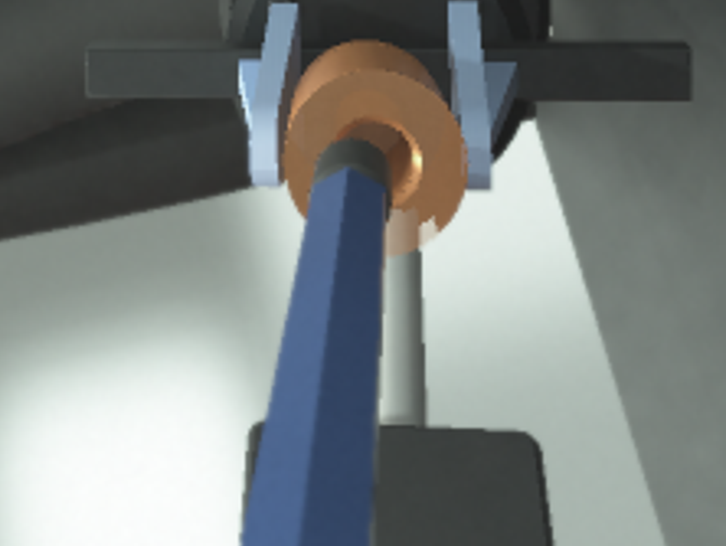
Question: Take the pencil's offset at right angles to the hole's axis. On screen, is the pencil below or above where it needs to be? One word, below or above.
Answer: above
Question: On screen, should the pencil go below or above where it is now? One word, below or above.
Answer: below
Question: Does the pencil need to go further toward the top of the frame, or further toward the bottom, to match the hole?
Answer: Further toward the bottom
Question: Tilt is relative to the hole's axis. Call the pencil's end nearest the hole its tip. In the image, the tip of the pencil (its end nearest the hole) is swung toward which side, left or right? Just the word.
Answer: right
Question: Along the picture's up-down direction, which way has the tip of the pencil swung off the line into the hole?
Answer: Upward
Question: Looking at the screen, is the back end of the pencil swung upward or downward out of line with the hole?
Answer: downward
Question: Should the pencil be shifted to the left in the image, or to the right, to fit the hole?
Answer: It should be shifted to the right.
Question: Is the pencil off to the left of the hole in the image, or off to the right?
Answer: It's off to the left.
